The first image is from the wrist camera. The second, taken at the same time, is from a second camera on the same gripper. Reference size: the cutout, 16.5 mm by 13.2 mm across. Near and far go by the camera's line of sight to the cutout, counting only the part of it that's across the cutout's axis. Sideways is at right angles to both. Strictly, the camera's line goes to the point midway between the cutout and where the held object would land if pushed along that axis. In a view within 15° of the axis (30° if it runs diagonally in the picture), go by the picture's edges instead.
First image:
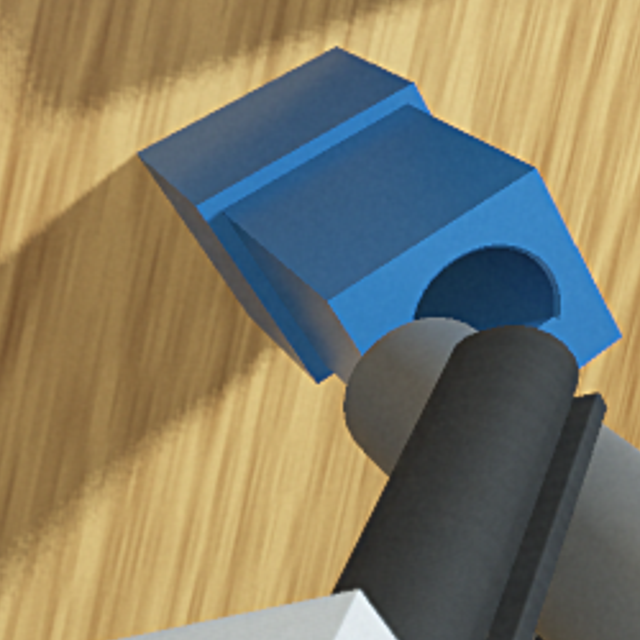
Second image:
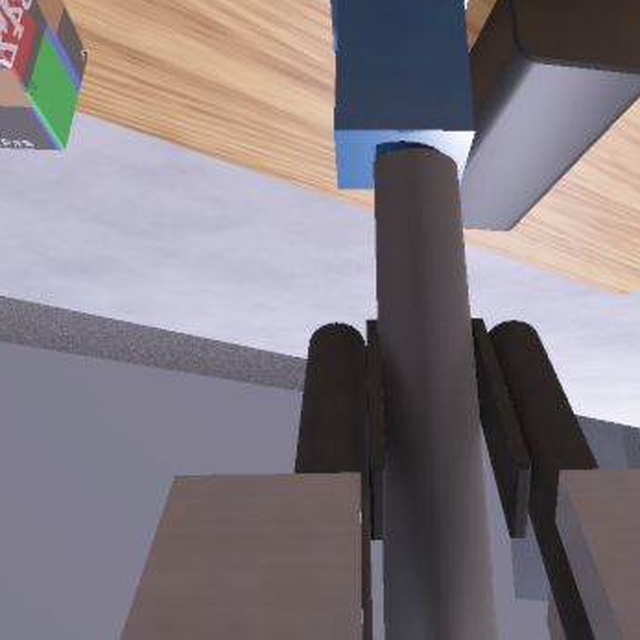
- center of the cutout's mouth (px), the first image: (487, 320)
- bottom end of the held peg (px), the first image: (421, 389)
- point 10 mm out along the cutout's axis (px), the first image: (529, 350)
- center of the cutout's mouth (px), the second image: (400, 162)
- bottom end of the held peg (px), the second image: (412, 168)
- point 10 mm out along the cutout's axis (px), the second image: (401, 210)
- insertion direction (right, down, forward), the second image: [0.01, -0.88, 0.48]
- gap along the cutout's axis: 6.4 mm
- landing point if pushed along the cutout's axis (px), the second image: (411, 136)
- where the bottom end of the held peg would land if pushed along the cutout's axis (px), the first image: (397, 368)
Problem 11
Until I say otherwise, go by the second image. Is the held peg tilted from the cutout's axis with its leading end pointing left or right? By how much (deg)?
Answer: 1 degree left
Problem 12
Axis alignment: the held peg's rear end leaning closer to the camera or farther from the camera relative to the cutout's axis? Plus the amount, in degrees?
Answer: 0 degrees
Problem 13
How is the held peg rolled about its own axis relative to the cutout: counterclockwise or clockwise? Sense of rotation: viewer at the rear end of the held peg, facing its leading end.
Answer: counterclockwise
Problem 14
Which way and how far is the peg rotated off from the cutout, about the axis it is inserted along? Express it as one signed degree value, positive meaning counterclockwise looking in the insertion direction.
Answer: +29°
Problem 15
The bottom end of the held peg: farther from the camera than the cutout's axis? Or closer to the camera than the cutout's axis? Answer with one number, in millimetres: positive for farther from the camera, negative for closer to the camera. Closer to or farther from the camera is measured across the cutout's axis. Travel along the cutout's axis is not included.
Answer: -10.3
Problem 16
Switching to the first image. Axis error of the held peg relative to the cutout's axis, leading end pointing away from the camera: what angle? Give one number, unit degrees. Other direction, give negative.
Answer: 1
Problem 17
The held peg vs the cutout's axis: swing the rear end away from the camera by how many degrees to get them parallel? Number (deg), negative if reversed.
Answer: 1
